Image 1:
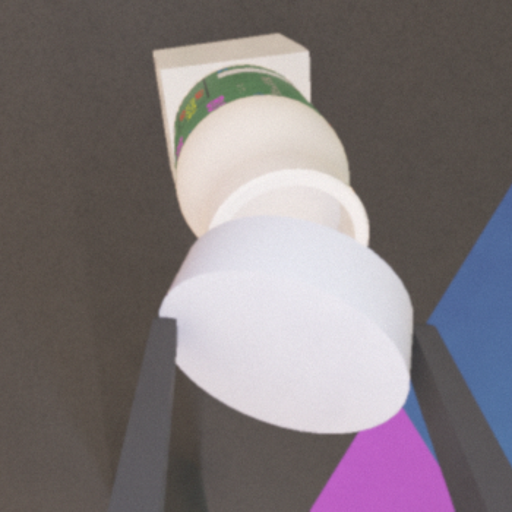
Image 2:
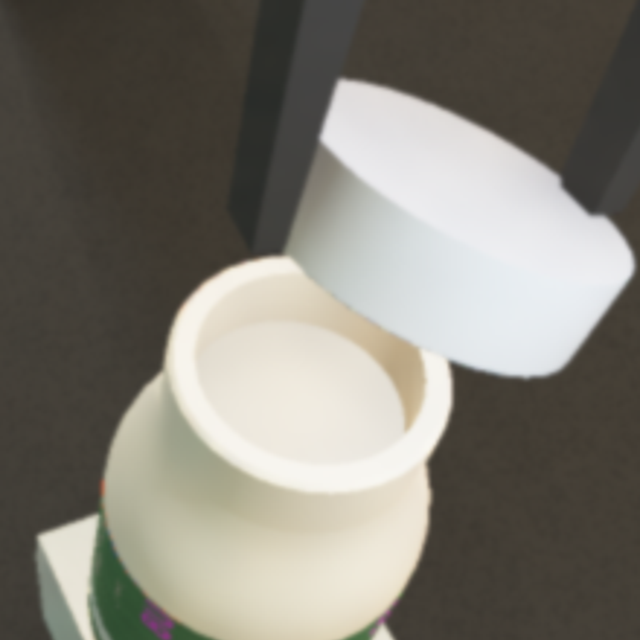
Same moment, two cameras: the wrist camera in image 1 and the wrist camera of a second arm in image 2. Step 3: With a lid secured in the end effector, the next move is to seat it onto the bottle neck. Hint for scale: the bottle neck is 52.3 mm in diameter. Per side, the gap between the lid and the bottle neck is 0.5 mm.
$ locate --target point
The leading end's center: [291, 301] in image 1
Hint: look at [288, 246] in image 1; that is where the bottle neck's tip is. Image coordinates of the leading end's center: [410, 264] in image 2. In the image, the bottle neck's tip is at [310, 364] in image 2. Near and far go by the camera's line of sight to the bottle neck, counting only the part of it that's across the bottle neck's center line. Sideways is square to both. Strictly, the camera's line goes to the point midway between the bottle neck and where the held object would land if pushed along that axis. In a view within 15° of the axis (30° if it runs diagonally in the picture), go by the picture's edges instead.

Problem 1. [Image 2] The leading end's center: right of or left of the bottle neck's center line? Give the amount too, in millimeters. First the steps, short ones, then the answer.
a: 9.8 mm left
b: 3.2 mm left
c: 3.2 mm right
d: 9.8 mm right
Leading end at [410, 264], bottle neck at [310, 364]
Gap along the axis ≈ 34.7 mm
Pushed straight on, it lands at [361, 383]
Its miss has a component of 54.5 px right
Scale that way ≈ 5.58 px/mm
Offset = 54.5 / 5.58 = 9.8 mm
=> d
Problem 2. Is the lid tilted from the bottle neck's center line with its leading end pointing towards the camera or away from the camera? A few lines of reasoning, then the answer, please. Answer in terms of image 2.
If it were straight, the lid would be seen about 42° from end-on
It's seen about 69° from end-on
Its tail end leans 69 - 42 = 27° away from the camera, so its leading end points towards the camera
=> towards
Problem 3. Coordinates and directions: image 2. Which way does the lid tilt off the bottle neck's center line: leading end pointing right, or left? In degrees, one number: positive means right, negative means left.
-10
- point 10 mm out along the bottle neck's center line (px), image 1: [296, 264]
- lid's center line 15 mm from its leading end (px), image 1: [277, 352]
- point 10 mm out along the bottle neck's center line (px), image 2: [321, 332]
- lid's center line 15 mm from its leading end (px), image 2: [459, 186]
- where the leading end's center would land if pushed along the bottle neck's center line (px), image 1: [266, 230]
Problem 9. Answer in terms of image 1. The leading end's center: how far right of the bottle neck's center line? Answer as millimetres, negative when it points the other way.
-4.7
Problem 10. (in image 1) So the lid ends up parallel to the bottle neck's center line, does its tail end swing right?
yes
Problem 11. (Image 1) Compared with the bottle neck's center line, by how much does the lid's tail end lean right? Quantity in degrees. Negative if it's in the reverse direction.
-28
